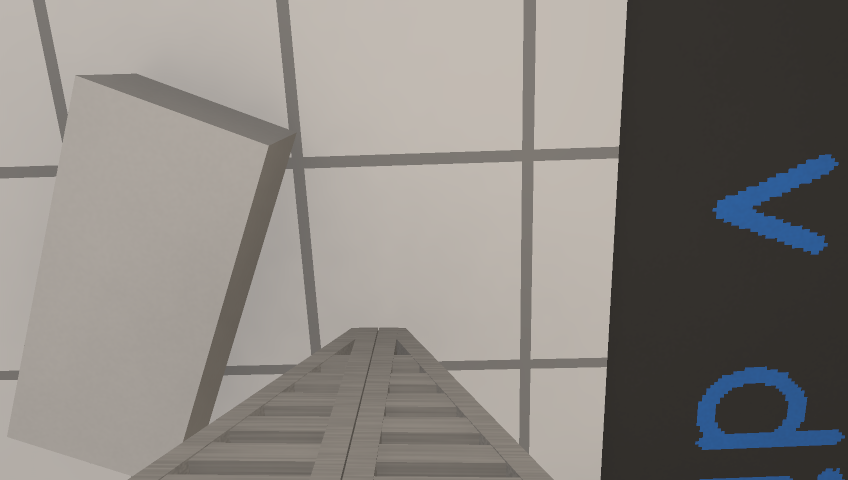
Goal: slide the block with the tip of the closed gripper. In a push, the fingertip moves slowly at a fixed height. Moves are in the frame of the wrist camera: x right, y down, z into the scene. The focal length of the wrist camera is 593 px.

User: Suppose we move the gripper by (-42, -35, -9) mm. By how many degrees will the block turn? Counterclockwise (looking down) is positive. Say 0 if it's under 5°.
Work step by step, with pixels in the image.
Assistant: The push goes from (379, 366) to (106, 158).
In the image, it goes mostly left.
The center of mass is at (153, 283). Projected to the push's height, it's at (148, 286).
The push's line passes above the center of mass.
Pushing left, above the center of mass, turns it counterclockwise.
Answer: 46
